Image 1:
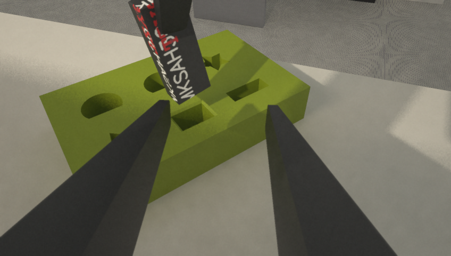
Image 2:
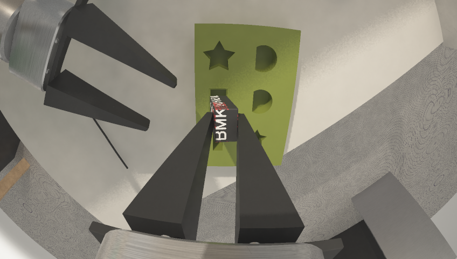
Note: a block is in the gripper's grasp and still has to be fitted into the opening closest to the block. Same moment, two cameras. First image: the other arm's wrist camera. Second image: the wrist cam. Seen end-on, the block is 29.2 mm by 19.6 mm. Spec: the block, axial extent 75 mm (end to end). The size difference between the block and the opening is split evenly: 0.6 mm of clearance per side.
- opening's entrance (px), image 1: (192, 114)
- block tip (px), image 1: (189, 90)
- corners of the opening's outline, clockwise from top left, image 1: (170, 115), (201, 101), (214, 114), (182, 129)
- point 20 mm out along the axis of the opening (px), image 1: (190, 96)
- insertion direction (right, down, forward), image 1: [0.02, 0.71, 0.71]
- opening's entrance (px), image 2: (218, 101)
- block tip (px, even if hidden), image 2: (218, 107)
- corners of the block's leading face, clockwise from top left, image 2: (210, 96), (225, 96), (225, 118), (210, 119)
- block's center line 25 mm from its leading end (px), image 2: (220, 112)
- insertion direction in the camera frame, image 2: [-0.05, -0.45, 0.89]
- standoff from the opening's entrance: 25.7 mm
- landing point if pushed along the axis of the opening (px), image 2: (218, 100)
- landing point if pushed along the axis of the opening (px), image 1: (192, 114)
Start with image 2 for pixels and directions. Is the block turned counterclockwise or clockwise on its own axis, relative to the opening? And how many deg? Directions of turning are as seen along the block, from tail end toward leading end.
0 degrees
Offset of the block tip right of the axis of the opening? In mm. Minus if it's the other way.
0.0
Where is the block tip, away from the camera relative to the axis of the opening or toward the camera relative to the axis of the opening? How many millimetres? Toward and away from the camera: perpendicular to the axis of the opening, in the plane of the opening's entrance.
0.3 mm toward
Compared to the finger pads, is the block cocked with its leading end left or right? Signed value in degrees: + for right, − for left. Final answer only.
-10
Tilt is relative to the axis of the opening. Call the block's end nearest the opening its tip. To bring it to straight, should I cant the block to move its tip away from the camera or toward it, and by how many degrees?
Tip toward the camera, 9°
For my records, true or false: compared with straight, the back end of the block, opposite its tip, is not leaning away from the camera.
True
